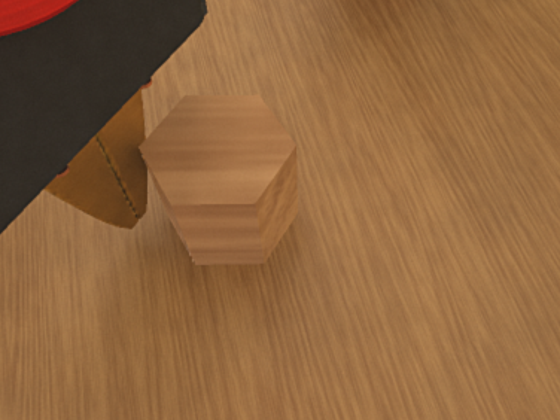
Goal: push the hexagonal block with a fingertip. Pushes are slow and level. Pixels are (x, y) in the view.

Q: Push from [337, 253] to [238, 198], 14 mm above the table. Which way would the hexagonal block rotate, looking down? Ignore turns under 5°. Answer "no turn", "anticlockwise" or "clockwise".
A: no turn
